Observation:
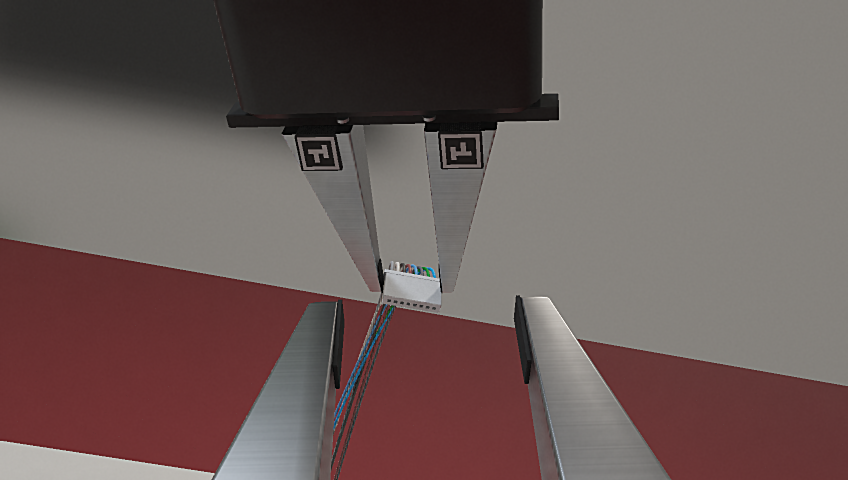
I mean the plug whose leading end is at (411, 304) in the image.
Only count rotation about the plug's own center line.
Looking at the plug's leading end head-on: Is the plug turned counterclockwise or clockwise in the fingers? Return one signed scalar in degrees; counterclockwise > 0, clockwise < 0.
-17

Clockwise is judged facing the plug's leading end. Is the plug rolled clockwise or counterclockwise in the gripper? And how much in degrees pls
17° clockwise
